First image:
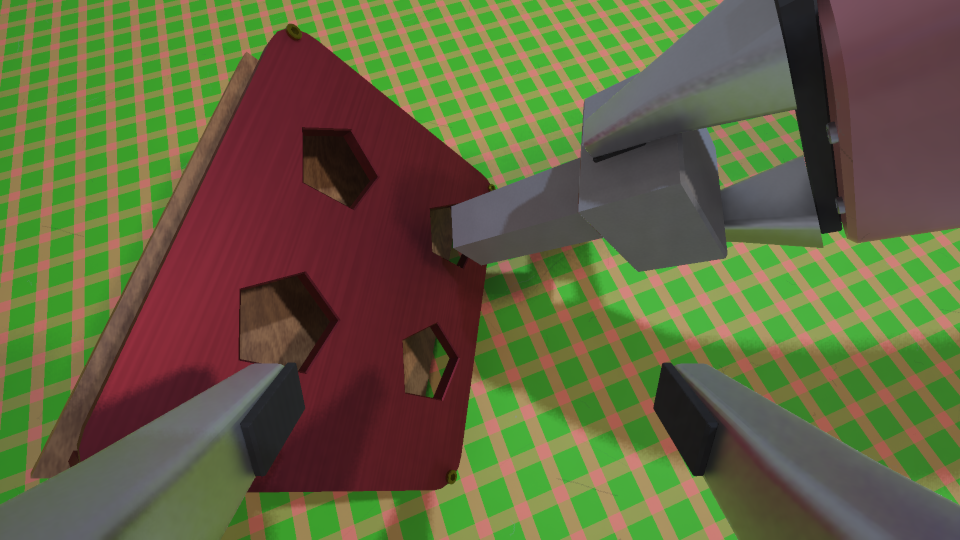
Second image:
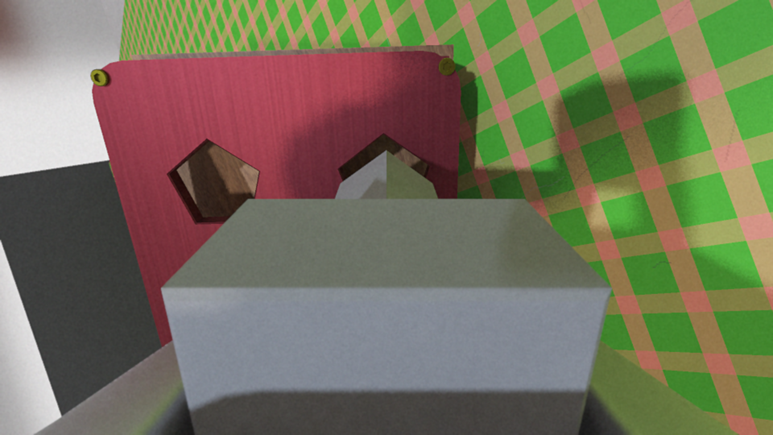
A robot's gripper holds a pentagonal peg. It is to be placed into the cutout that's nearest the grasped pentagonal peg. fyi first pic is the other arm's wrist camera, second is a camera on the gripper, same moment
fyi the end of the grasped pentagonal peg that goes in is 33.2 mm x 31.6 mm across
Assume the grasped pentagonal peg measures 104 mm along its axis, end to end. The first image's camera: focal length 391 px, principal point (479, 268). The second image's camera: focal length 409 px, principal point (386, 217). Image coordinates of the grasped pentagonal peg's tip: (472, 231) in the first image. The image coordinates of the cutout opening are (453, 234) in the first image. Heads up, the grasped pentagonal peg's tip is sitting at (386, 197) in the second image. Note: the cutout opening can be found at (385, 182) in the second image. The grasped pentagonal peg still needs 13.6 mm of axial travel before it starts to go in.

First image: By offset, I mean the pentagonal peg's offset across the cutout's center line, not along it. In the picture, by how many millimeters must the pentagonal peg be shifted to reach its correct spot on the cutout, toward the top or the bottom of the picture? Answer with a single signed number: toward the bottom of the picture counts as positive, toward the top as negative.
-2 mm
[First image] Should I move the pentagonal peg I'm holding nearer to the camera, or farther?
I should move it farther.
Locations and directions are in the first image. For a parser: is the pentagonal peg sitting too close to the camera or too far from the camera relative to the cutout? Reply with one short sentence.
It is too close to the camera.
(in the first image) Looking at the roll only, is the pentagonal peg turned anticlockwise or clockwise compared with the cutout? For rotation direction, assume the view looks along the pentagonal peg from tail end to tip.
clockwise
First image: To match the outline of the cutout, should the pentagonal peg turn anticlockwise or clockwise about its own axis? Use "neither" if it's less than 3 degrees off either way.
neither
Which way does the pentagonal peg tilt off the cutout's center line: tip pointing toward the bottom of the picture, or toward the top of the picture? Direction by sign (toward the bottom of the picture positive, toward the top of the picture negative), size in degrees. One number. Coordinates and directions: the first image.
0
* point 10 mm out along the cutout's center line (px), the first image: (467, 229)
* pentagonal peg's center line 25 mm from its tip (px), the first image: (511, 219)
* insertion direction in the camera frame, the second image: [0.00, -0.36, 0.93]
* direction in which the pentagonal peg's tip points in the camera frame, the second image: [0.00, -0.36, 0.93]
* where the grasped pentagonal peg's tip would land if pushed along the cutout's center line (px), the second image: (386, 186)
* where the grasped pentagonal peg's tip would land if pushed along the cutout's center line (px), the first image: (453, 237)
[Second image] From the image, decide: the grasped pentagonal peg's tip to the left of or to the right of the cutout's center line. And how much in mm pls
0 mm
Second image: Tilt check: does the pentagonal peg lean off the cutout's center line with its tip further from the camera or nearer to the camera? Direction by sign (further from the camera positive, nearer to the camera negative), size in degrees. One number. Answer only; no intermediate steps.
0
